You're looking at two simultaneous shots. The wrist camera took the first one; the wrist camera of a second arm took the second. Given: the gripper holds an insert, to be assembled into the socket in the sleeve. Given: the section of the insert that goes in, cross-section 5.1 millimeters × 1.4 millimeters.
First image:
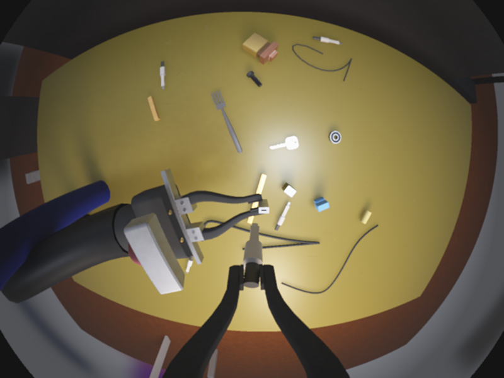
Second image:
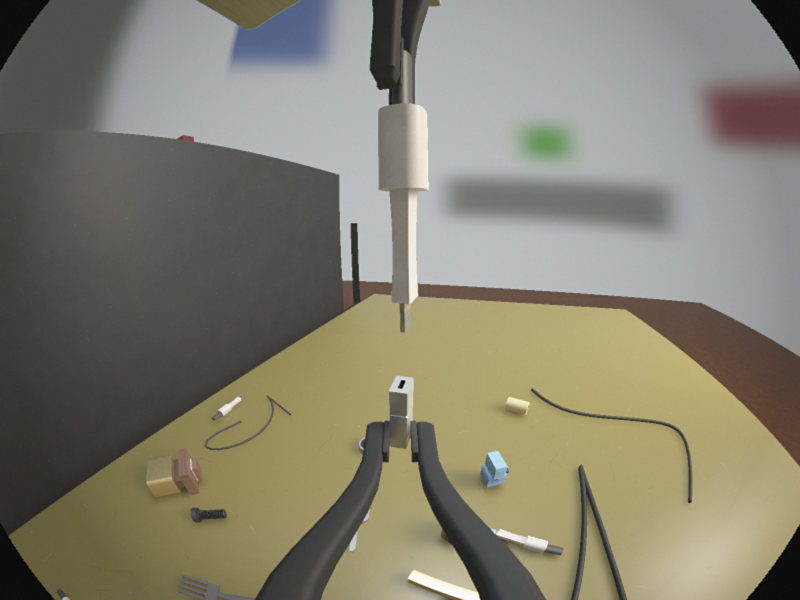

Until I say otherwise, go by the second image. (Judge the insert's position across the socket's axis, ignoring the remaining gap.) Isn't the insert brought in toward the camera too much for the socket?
Yes
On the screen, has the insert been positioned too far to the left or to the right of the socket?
It has been positioned too far to the right.
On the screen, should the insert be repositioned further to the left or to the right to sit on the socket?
It should be repositioned further to the left.
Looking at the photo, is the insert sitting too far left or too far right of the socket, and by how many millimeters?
Too far right, 0.8 mm
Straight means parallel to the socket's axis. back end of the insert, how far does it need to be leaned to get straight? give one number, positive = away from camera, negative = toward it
+2°
